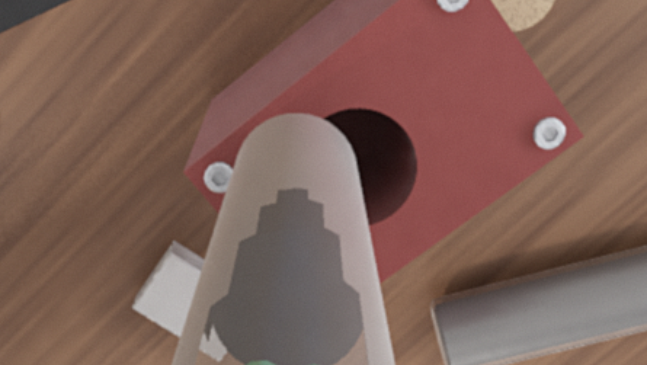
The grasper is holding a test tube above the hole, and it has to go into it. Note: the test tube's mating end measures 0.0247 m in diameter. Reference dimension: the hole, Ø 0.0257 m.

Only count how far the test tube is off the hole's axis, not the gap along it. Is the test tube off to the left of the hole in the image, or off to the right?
It's off to the left.

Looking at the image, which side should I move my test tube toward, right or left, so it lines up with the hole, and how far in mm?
Right, 12.8 mm

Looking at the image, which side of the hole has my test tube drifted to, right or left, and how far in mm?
Left, 12.8 mm

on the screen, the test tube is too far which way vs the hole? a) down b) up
b

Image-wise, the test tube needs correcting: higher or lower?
Lower

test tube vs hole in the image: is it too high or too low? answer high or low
high
